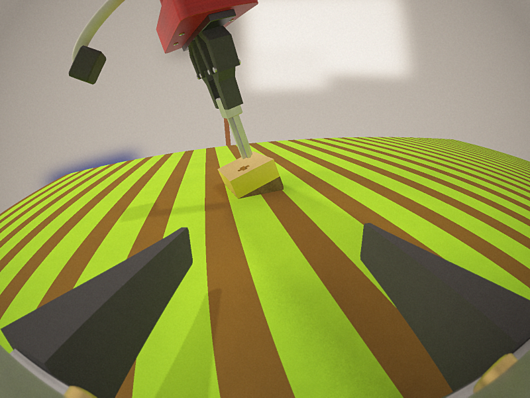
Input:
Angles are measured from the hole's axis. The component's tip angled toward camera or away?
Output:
away

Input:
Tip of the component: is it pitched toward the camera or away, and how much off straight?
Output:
Away, 7°

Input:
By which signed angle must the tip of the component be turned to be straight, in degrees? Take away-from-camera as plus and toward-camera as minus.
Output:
-7°

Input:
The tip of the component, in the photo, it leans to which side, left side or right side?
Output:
left

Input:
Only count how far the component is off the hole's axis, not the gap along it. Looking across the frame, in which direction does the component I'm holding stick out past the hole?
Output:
To the right.

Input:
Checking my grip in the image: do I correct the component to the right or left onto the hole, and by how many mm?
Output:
Left, 8.1 mm

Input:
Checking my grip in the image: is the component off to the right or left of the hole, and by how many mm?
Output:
Right, 8.1 mm
